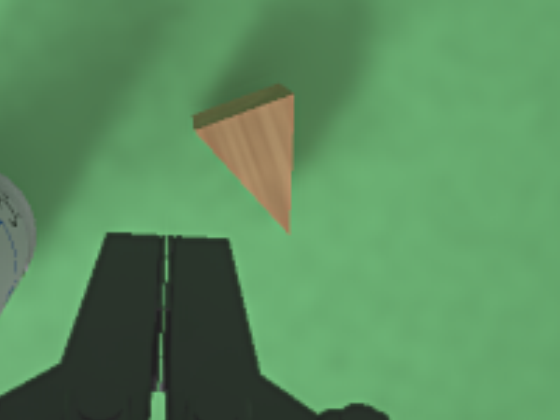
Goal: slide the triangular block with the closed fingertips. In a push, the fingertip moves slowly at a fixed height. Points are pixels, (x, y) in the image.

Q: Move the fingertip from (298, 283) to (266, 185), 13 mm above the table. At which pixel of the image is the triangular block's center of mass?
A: (253, 143)

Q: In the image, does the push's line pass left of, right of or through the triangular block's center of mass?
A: Through it

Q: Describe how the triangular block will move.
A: It slides along with almost no turn.
